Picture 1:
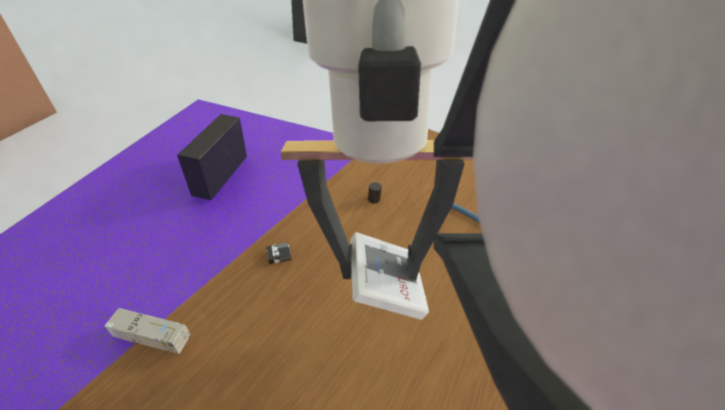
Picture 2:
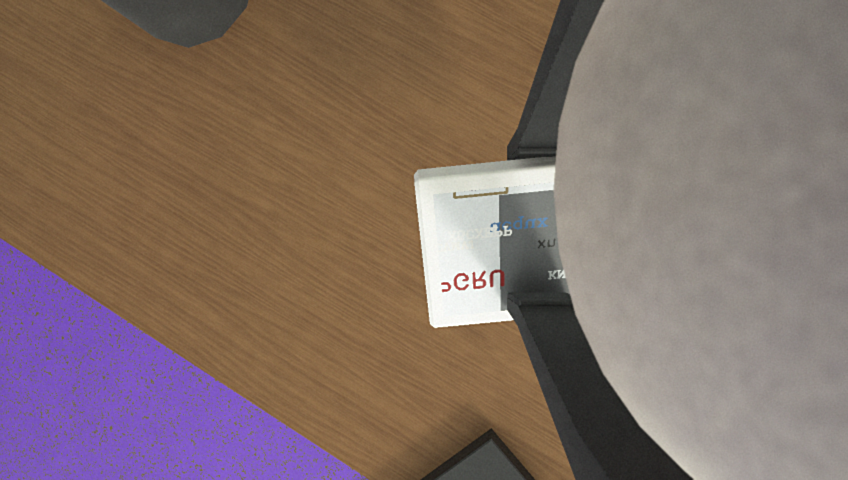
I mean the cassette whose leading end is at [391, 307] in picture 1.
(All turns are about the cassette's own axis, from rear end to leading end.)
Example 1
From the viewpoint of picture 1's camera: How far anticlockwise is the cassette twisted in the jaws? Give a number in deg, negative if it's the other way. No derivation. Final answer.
-27

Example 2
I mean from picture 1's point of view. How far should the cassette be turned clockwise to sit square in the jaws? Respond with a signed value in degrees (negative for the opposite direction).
-27
